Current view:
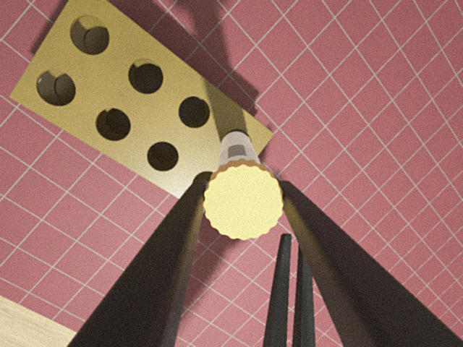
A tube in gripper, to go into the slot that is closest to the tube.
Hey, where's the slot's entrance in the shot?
[237, 143]
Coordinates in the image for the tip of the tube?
[236, 146]
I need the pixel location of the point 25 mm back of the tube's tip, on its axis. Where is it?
[236, 152]
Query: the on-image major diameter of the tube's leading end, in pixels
27 px
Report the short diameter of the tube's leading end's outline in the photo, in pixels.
26 px
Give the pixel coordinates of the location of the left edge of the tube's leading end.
[222, 146]
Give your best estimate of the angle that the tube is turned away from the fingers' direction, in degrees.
0°
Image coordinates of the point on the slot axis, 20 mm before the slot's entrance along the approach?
[241, 147]
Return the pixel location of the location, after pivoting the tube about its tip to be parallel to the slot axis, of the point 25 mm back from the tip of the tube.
[242, 152]
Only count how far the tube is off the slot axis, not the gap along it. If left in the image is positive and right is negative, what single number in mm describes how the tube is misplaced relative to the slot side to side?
+4.0 mm
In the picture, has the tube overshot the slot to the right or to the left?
It has overshot to the left.
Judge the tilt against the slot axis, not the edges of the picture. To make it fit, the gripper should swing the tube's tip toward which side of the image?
Left
